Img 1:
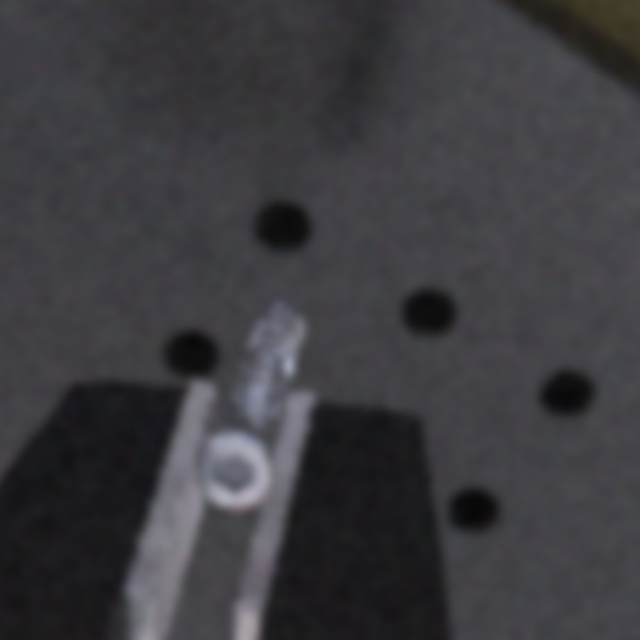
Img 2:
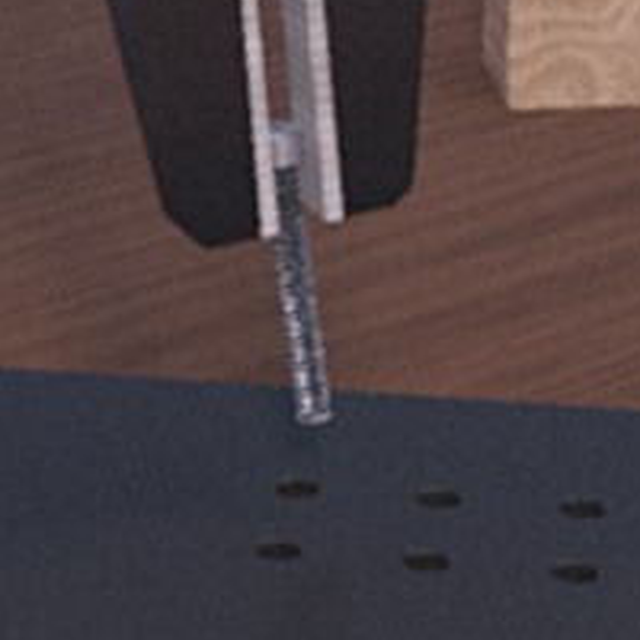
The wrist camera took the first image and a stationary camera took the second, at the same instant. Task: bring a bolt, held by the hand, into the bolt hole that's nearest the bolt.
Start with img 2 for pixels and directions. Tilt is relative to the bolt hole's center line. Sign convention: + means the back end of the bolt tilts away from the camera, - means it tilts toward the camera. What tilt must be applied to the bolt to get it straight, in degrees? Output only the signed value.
-6

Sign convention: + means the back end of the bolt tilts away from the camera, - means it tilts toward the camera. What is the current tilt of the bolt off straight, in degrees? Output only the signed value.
+6

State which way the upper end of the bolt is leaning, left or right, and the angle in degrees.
Left, 8 degrees

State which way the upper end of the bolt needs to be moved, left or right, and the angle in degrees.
Right, 8 degrees

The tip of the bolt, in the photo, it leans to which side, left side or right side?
right

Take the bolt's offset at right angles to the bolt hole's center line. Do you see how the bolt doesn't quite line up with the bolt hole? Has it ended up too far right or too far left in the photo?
It's ended up too far right.

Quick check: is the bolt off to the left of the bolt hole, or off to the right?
It's off to the right.

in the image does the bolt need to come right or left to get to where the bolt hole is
left

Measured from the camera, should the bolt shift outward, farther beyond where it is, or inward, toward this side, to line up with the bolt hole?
Outward

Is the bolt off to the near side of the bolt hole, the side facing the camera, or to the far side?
near
